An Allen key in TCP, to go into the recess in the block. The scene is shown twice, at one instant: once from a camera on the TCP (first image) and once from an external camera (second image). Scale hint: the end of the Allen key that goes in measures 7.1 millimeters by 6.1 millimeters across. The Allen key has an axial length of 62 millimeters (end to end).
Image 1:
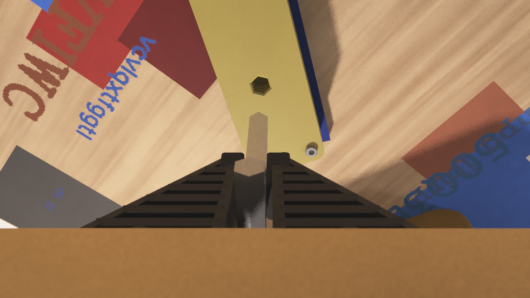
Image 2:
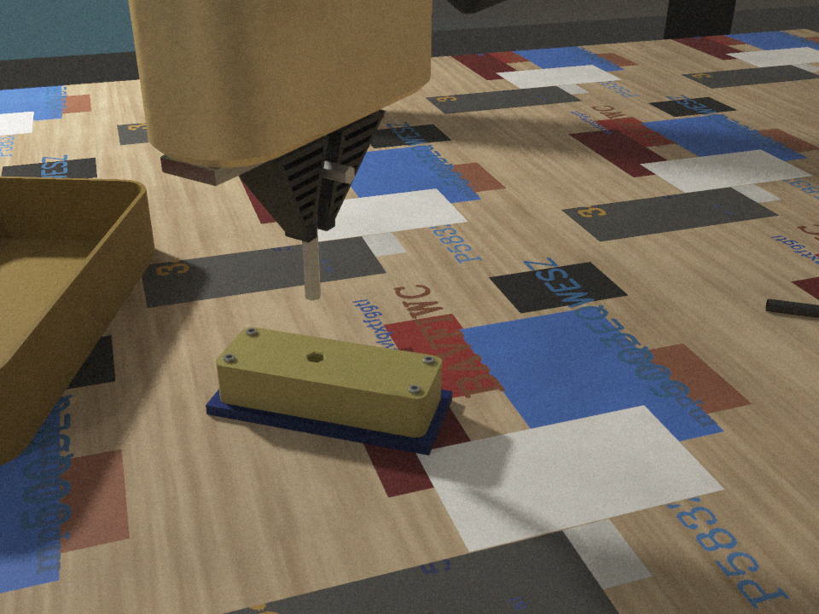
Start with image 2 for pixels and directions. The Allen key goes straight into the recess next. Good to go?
No. Roll the Allen key 15° counterclockwise, as seen from its tail end. Then slide it straight in.
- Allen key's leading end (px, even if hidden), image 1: (258, 120)
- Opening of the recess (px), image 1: (260, 85)
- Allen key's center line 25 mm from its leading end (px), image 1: (256, 160)
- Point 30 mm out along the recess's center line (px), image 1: (258, 120)
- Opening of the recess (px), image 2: (316, 356)
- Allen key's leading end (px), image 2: (313, 297)
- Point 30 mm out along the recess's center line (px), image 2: (312, 296)
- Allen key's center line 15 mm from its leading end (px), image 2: (311, 265)
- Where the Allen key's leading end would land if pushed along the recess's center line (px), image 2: (316, 357)
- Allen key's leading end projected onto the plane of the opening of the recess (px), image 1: (260, 85)
